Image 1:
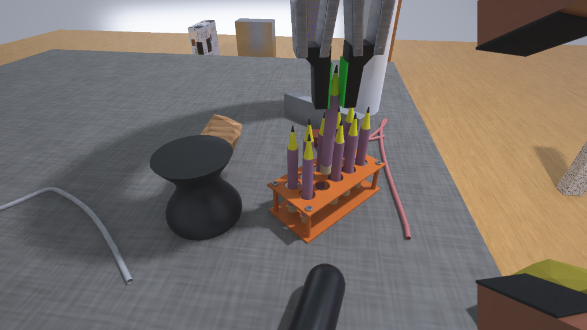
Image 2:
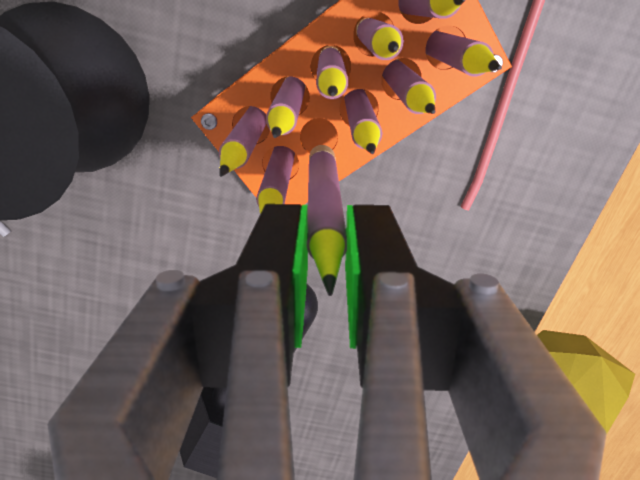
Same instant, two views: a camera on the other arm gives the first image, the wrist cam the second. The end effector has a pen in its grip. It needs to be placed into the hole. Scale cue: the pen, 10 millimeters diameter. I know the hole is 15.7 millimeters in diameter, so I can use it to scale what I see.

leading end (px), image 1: (325, 172)
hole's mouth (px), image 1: (321, 185)
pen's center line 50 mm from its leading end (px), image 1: (330, 123)
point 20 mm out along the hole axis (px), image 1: (323, 168)
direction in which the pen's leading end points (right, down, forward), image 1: [-0.03, 0.82, 0.57]
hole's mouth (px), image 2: (318, 137)
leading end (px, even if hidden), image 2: (322, 157)
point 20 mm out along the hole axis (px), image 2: (318, 150)
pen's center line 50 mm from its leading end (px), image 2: (324, 206)
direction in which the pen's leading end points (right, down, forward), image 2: [-0.01, -0.44, 0.90]
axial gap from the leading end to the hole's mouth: 17.6 mm
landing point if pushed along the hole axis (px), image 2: (322, 144)
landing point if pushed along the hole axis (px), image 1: (323, 187)
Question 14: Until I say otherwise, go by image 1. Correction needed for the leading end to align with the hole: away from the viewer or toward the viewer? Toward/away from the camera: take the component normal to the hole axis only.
away
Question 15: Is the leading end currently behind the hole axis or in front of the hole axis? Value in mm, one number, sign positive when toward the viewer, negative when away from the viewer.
+2.7
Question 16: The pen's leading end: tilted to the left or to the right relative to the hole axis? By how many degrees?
left, 1°
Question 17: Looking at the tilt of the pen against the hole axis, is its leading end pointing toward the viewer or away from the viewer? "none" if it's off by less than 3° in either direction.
none
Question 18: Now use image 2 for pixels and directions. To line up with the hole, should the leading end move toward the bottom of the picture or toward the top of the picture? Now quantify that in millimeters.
up, 3.1 mm
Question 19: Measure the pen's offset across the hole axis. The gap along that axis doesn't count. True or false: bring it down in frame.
False
